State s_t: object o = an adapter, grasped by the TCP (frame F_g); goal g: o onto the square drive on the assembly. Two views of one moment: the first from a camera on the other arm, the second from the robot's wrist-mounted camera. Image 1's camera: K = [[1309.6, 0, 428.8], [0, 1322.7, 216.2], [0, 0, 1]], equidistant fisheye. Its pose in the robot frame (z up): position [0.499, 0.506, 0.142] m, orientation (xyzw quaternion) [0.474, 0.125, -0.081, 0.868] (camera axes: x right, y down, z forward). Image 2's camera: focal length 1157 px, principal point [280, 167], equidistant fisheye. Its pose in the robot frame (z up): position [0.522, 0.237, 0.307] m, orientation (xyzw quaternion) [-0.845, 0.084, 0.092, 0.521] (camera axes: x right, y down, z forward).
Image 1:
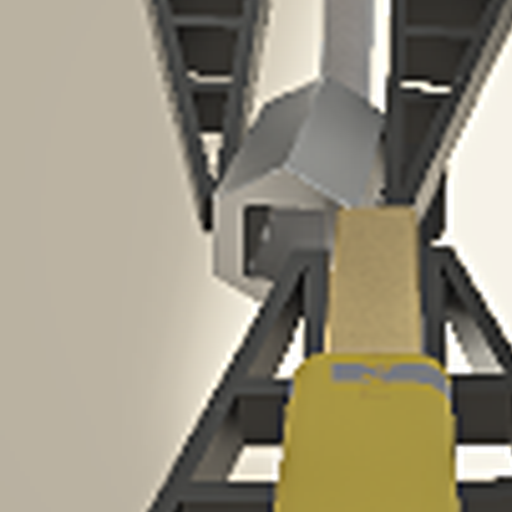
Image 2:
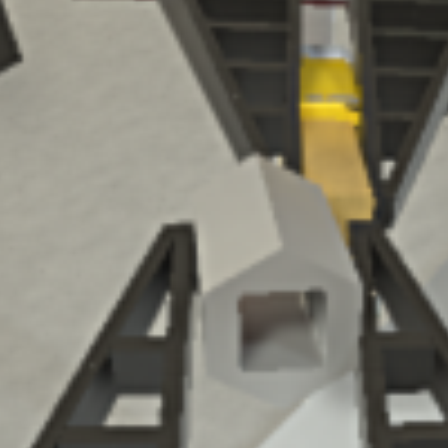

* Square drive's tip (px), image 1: [377, 244]
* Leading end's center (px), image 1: [283, 245]
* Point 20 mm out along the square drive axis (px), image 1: [379, 177]
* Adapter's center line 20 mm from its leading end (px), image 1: [309, 179]
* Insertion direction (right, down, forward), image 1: [0.02, 0.42, -0.91]
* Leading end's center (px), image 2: [257, 222]
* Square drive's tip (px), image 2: [337, 226]
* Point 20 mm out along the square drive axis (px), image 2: [347, 286]
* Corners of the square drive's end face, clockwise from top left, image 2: [305, 193], [373, 195], [369, 258], [302, 256]
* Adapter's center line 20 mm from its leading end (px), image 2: [271, 282]
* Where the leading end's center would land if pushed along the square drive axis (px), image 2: [257, 220]
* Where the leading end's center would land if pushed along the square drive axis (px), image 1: [282, 248]
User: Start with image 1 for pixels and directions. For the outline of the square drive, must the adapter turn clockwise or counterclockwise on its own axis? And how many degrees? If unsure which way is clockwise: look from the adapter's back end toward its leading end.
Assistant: 3° clockwise
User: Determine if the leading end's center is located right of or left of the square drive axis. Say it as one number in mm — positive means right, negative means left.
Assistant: -11.1
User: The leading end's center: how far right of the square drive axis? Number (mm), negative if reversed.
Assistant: -11.1
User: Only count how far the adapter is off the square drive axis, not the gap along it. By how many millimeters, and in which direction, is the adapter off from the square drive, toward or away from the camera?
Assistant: 1.9 mm away from the camera
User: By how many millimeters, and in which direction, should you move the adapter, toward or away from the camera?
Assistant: 1.9 mm toward the camera
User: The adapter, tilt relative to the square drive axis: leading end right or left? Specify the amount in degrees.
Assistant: 5° left
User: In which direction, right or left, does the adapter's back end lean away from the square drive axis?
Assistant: Right
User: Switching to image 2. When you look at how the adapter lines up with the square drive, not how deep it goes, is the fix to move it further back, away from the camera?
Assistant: Yes
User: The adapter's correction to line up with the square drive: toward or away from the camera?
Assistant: Away
